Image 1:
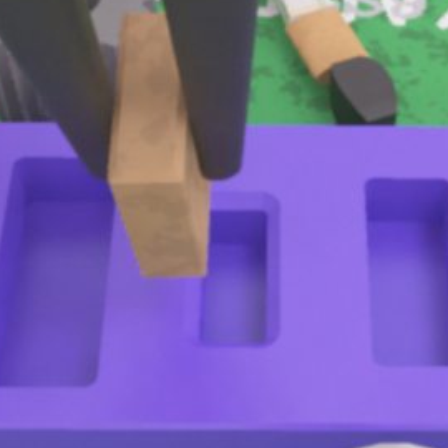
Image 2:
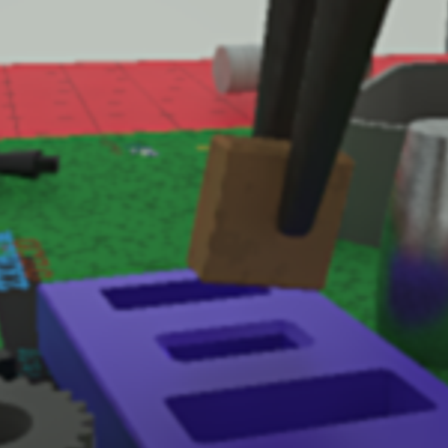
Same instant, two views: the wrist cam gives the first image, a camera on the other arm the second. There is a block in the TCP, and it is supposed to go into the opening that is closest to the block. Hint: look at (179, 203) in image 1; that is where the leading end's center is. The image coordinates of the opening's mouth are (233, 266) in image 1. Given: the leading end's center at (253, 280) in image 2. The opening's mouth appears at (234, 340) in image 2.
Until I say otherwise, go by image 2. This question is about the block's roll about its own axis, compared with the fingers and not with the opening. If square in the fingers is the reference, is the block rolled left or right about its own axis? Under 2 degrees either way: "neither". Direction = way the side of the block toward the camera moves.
neither
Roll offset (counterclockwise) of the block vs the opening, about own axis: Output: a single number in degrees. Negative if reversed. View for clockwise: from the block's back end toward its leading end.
-1.1
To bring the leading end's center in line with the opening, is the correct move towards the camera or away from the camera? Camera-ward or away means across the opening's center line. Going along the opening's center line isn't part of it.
Away
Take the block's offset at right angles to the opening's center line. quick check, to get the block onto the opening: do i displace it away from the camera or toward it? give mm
away from the camera, 5.9 mm
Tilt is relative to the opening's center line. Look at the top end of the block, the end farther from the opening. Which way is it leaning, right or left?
Right
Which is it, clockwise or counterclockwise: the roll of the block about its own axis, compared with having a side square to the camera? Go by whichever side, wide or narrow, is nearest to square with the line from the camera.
Counterclockwise
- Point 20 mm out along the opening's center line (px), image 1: (228, 167)
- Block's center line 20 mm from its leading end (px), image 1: (155, 110)
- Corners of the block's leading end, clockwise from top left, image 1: (157, 134), (209, 133), (202, 276), (148, 276)
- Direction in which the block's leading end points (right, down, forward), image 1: [0.04, 0.36, 0.93]
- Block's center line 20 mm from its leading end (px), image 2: (279, 166)
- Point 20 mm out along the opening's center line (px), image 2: (237, 232)
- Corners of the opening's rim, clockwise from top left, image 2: (163, 337), (284, 323), (307, 342), (181, 358)
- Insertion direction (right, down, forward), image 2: [0.01, 0.97, 0.25]
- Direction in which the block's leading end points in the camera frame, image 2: [-0.16, 0.95, 0.26]
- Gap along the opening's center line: 13.4 mm
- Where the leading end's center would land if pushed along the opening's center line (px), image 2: (251, 354)
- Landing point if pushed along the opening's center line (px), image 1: (186, 267)
